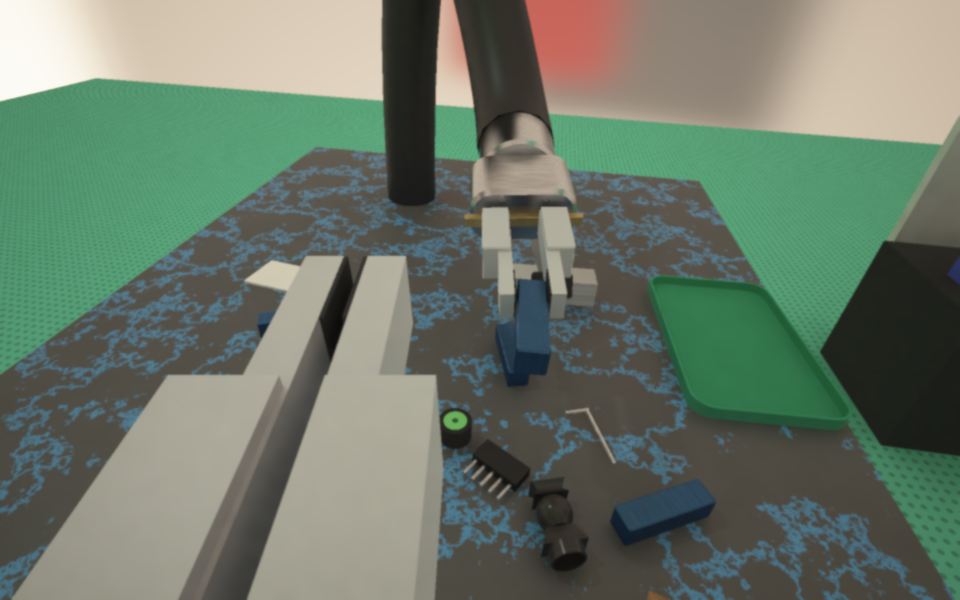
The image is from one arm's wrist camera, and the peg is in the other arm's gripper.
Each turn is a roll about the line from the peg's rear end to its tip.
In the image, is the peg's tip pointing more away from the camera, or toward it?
toward
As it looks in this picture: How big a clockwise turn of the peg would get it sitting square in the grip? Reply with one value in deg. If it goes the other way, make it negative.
-5
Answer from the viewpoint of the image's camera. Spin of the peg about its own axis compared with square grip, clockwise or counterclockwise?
clockwise
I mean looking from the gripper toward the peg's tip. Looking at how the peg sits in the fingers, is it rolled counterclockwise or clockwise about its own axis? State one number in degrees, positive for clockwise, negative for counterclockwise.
-5
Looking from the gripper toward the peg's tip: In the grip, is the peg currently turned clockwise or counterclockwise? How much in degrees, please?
counterclockwise, 5°
